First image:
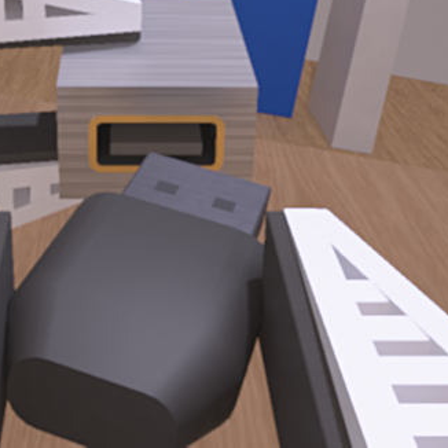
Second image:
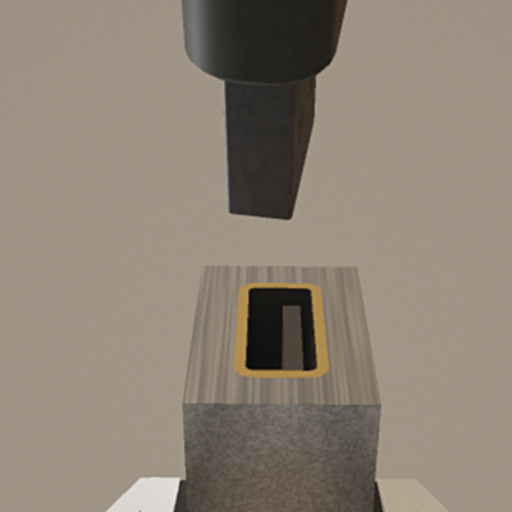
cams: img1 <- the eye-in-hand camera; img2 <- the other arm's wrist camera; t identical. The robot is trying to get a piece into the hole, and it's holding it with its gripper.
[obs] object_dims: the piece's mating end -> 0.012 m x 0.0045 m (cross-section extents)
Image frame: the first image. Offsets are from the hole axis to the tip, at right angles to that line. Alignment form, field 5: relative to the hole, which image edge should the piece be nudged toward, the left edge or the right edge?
Left edge
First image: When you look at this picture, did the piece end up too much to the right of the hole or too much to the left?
right
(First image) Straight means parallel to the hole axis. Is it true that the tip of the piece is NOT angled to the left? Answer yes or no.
yes
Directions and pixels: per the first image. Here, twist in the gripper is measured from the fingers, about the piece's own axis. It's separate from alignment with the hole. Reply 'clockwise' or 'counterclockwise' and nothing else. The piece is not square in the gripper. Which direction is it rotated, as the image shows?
clockwise
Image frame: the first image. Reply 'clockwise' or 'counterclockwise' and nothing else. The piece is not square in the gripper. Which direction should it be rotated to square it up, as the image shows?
counterclockwise
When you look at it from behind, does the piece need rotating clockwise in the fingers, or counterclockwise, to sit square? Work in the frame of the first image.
counterclockwise
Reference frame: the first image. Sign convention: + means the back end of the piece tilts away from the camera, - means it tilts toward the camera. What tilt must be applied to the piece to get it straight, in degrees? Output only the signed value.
+2.4
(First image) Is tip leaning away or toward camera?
away
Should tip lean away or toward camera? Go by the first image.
toward
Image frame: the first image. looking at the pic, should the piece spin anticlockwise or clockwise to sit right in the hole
anticlockwise
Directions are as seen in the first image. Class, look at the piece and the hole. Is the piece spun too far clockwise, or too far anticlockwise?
clockwise
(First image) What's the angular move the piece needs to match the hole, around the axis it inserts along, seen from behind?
9.2 degrees counterclockwise
